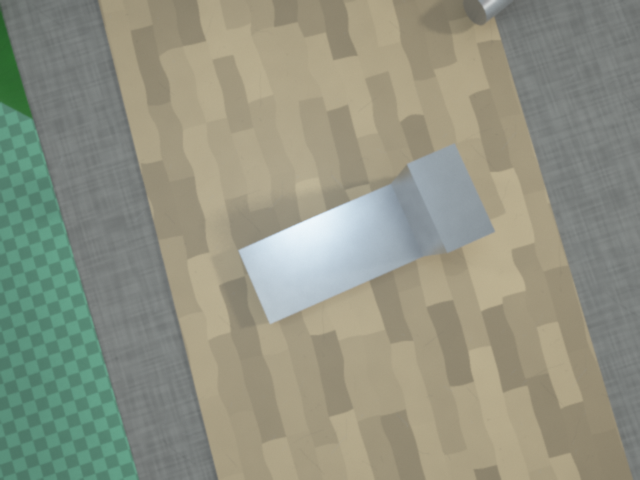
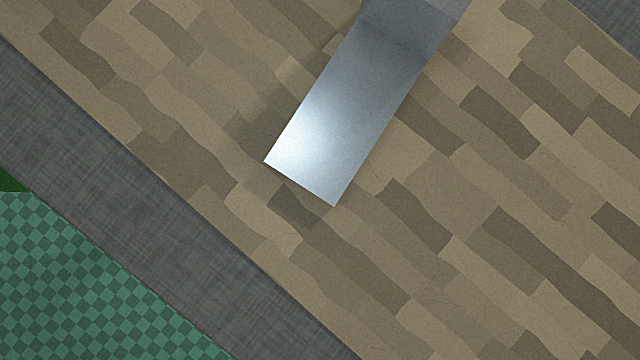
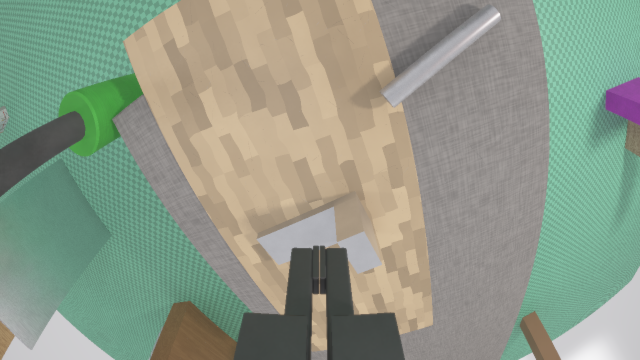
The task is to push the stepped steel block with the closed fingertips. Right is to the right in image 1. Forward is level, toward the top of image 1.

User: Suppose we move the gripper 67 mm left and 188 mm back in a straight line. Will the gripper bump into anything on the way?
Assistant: No.
